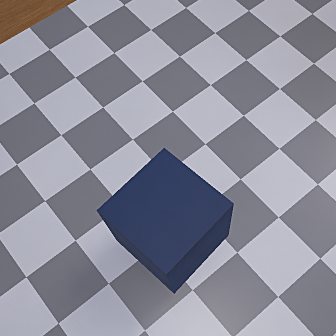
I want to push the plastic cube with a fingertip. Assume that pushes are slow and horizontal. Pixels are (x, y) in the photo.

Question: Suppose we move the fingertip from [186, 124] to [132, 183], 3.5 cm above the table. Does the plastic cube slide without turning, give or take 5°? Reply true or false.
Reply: false
